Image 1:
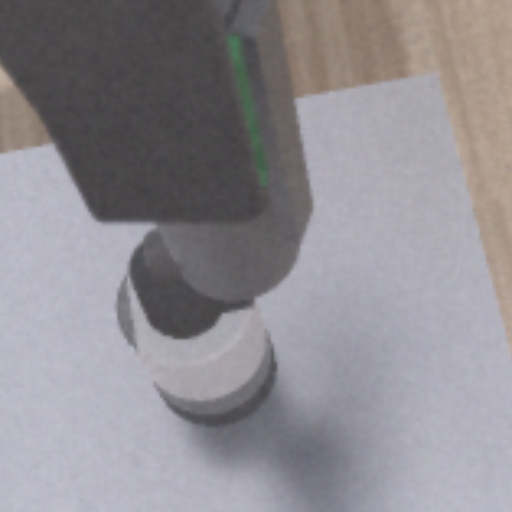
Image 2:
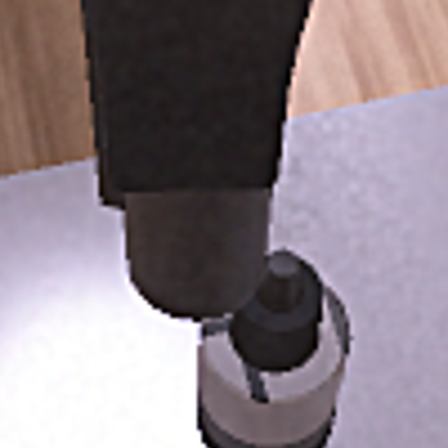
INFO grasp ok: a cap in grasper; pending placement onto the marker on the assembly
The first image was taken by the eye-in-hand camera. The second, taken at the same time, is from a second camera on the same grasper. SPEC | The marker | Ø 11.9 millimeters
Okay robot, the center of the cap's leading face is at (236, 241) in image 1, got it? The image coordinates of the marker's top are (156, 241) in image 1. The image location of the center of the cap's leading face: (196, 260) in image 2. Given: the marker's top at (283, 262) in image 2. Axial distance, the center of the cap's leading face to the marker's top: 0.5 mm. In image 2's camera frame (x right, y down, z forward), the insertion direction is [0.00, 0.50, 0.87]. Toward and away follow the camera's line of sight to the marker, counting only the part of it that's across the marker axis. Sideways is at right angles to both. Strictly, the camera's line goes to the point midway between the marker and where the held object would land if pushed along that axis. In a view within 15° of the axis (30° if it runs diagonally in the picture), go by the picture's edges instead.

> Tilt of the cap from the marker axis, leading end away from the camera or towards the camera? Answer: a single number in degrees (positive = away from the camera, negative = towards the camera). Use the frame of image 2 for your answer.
-3

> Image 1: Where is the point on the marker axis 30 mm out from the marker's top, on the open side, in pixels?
(97, 114)

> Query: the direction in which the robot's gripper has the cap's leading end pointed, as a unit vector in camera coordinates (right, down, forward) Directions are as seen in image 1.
[0.00, 0.28, 0.96]

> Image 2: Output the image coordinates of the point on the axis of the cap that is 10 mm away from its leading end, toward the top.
(196, 216)

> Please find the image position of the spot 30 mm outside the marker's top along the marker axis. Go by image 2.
(300, 128)

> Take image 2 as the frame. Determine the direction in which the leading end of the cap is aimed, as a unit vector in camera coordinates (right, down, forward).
[0.01, 0.54, 0.84]

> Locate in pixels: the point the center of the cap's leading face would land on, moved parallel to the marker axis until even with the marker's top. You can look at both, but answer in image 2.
(196, 262)

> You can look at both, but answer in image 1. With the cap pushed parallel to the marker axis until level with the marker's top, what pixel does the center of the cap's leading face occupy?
(237, 243)
